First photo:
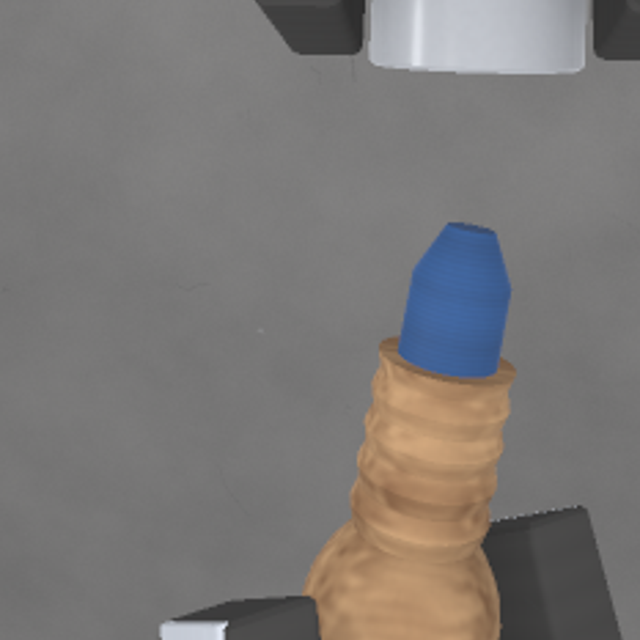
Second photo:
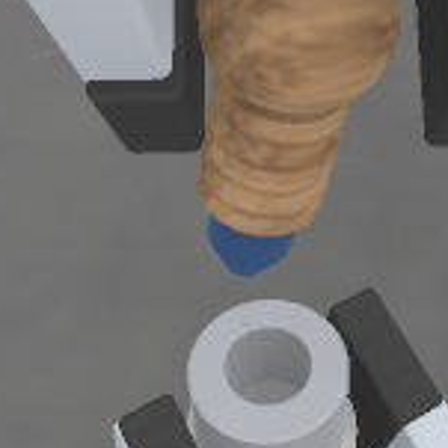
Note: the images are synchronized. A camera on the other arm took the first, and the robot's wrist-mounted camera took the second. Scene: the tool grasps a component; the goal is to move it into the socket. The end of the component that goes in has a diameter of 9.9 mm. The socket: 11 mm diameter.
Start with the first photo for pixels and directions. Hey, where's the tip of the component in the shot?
(471, 228)
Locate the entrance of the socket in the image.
(476, 66)
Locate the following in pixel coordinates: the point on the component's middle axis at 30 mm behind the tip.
(412, 547)
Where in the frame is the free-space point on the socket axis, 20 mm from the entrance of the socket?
(470, 280)
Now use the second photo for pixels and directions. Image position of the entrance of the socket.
(268, 365)
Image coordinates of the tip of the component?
(244, 259)
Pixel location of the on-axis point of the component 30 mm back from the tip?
(287, 62)
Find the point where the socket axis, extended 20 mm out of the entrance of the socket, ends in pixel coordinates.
(263, 264)
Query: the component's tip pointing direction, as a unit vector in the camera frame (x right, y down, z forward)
[-0.19, 0.75, 0.64]
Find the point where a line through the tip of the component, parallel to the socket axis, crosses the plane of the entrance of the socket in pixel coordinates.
(250, 339)
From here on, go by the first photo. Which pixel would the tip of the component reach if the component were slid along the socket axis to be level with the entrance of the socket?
(476, 64)
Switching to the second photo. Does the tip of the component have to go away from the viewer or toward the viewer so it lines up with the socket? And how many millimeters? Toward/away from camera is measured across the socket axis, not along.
Toward, 4 mm
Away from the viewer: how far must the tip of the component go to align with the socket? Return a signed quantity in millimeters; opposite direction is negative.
-4
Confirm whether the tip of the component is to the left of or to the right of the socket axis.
Left
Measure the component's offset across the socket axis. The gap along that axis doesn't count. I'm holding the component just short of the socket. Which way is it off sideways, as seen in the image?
Left.
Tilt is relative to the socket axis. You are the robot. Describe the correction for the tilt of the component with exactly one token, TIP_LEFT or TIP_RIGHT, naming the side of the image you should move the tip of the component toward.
TIP_RIGHT
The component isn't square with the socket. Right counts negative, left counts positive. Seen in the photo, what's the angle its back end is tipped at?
-10°
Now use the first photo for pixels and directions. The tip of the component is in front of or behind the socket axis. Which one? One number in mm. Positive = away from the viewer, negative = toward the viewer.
4
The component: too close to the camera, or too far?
Too far
